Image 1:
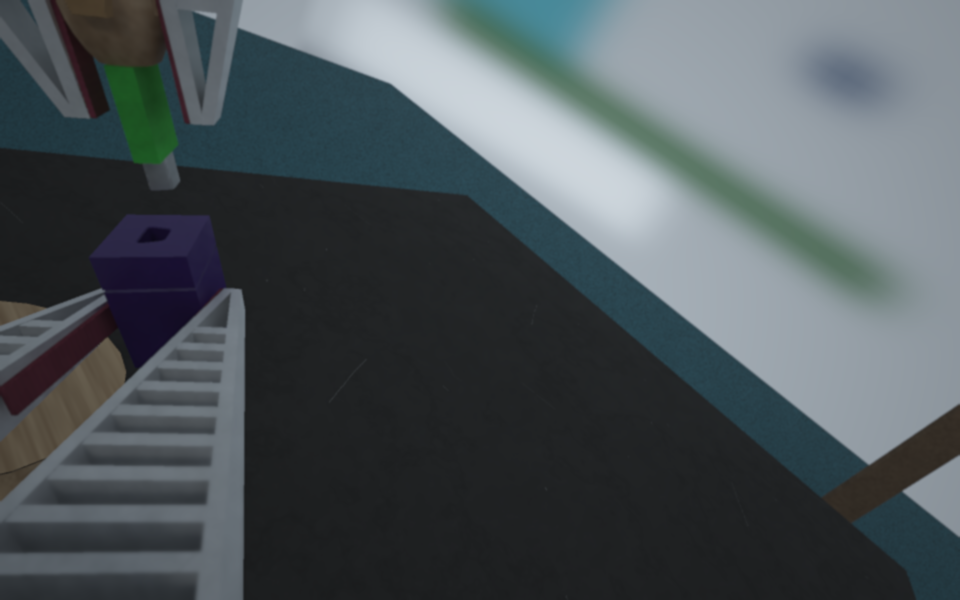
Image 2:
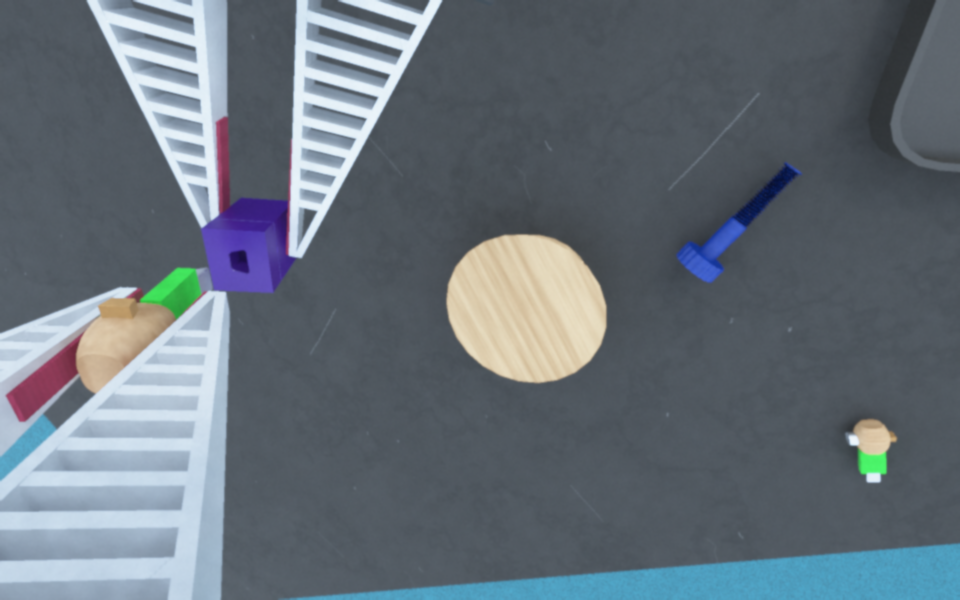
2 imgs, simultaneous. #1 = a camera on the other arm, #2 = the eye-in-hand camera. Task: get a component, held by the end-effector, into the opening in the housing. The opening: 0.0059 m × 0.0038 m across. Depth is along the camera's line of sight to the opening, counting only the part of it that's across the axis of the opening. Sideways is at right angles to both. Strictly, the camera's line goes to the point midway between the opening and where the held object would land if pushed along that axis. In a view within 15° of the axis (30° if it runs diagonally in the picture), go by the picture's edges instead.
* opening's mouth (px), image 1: (155, 234)
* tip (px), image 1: (166, 184)
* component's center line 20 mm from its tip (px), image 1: (127, 46)
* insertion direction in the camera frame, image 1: [-0.12, 0.82, 0.56]
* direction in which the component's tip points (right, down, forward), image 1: [-0.12, 0.82, 0.56]
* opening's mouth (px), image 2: (238, 261)
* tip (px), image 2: (203, 278)
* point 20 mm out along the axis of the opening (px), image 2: (199, 304)
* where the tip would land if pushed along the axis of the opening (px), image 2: (220, 260)
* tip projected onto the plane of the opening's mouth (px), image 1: (180, 234)
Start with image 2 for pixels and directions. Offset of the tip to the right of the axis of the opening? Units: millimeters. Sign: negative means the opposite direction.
-2.9
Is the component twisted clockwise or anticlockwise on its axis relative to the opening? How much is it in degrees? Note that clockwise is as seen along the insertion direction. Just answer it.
0 degrees
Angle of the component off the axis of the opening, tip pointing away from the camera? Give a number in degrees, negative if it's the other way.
0
